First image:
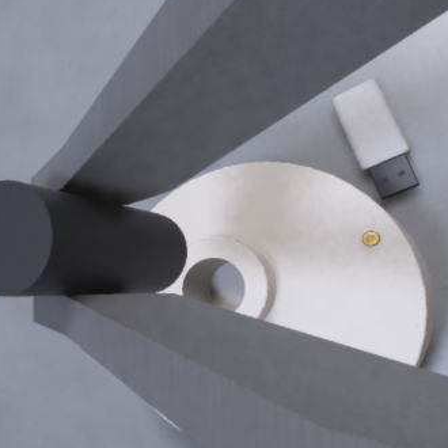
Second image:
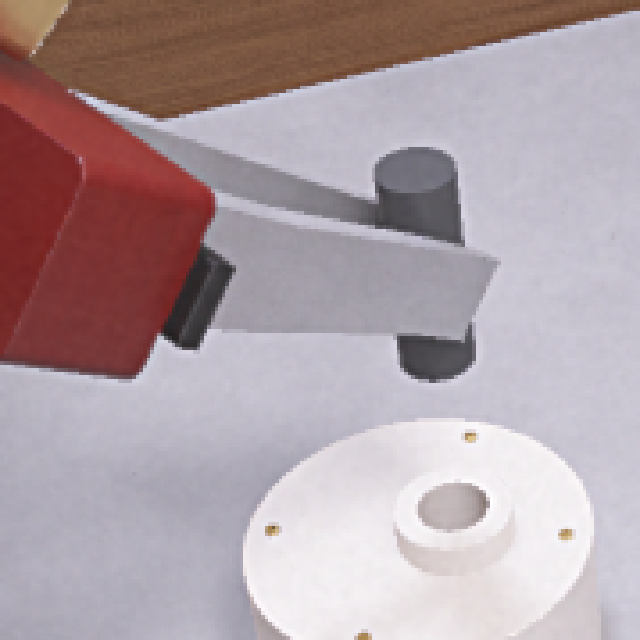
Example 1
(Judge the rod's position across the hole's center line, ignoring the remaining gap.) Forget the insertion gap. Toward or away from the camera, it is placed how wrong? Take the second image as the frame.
Too much toward the camera
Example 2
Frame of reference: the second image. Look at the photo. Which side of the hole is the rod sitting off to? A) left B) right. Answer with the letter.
B
